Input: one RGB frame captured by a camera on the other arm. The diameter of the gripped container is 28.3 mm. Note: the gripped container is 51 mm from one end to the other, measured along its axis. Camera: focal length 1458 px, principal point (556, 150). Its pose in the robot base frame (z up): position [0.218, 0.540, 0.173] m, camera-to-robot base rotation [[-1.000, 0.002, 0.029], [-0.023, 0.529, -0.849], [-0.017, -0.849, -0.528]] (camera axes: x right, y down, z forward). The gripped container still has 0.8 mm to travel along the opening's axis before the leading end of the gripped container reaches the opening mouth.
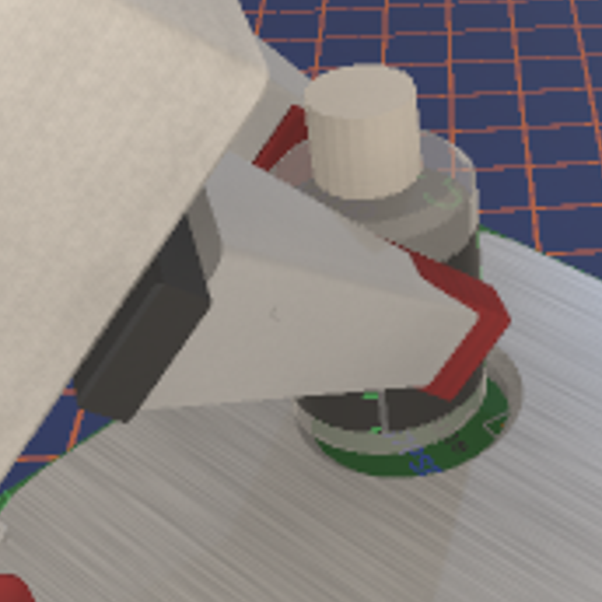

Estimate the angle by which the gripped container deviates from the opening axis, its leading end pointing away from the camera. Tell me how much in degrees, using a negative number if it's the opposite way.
0
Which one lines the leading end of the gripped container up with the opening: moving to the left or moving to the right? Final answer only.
right
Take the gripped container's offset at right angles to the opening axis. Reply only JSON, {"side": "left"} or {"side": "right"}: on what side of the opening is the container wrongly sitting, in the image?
{"side": "left"}
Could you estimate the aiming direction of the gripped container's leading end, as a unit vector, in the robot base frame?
[0.00, 0.00, -1.00]
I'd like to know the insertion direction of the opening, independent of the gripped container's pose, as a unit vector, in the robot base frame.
[0.00, 0.00, -1.00]
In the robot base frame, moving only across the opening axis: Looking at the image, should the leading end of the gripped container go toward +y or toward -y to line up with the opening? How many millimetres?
0.9 mm -y
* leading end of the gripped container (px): (390, 395)
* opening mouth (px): (408, 395)
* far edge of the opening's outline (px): (402, 332)
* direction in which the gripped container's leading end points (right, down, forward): [0.02, 0.85, 0.53]
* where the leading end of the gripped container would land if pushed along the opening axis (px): (390, 399)
